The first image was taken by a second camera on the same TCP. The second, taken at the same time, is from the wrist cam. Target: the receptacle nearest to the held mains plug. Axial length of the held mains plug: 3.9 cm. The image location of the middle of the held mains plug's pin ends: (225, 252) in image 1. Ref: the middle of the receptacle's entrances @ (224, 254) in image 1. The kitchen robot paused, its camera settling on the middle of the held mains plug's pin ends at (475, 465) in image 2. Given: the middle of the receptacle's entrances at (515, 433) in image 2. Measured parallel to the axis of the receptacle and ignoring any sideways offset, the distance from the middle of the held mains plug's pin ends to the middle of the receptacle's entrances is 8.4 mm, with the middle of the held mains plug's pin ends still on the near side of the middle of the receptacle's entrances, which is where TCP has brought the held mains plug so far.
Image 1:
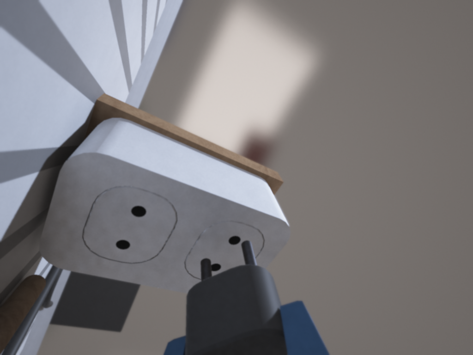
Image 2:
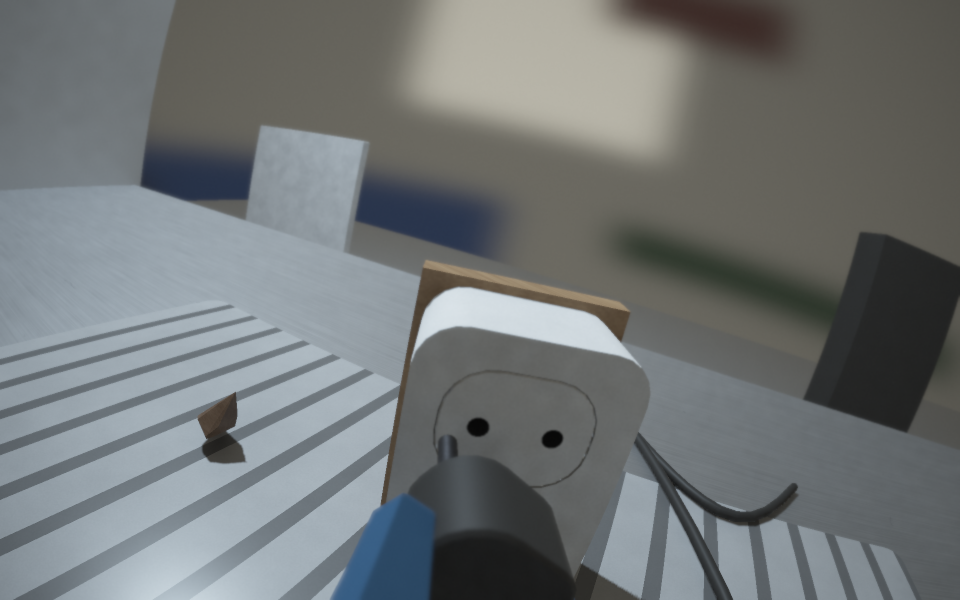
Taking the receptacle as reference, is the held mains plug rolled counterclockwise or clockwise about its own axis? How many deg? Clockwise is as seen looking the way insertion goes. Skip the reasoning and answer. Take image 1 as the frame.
clockwise, 35°
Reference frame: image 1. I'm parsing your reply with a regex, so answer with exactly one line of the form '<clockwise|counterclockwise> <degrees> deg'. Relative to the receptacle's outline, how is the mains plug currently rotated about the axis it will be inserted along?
clockwise 35 deg
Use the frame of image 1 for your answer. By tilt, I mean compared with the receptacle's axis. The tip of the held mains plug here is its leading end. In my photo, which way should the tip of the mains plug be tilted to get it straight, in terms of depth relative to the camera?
Away from the camera
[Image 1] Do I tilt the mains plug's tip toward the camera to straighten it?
No.
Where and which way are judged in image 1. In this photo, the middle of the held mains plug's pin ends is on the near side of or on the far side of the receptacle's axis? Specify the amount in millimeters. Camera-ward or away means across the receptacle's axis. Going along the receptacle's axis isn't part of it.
near side, 10.6 mm
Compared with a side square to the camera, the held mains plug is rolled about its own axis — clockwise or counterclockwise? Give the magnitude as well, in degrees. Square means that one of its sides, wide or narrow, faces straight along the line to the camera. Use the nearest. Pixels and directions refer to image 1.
counterclockwise, 21°
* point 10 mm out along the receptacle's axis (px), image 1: (227, 271)
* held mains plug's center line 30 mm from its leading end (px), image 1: (235, 325)
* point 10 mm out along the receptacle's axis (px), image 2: (520, 456)
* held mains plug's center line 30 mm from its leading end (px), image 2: (486, 556)
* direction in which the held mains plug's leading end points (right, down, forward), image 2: [-0.08, -0.27, 0.96]
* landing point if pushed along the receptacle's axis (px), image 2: (475, 446)
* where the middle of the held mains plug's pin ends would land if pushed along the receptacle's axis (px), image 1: (223, 237)
